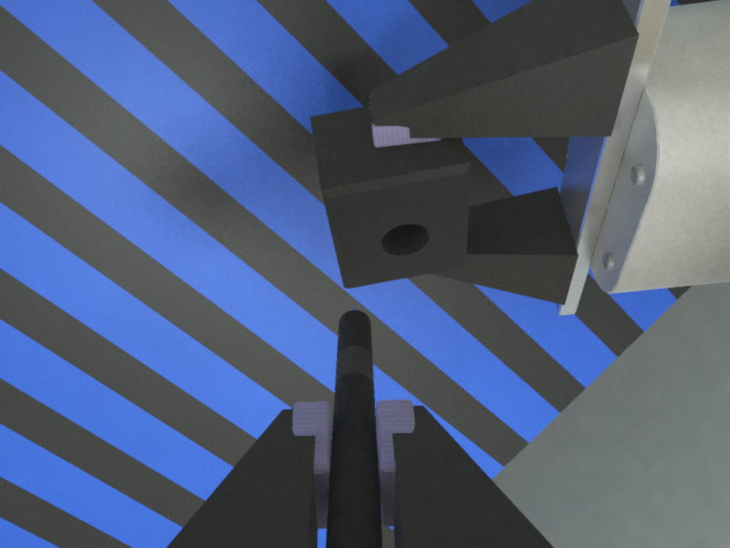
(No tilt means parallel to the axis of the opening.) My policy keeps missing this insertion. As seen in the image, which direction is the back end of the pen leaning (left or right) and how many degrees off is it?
Left, 2 degrees
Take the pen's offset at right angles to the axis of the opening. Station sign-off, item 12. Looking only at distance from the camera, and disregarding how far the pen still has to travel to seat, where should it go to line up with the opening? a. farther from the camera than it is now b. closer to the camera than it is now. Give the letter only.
b
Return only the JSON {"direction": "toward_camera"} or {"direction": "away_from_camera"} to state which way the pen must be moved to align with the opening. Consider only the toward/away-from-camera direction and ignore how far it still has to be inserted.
{"direction": "toward_camera"}
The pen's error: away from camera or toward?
Away from the camera.
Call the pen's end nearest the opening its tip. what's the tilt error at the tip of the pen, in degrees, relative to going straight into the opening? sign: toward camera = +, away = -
-34°
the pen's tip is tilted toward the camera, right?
no
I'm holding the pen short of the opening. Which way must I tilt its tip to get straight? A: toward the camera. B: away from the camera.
A
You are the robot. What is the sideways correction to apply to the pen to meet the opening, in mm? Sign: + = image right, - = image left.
+16.6 mm
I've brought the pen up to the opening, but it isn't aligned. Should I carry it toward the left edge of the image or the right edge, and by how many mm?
The right edge, 16.6 mm
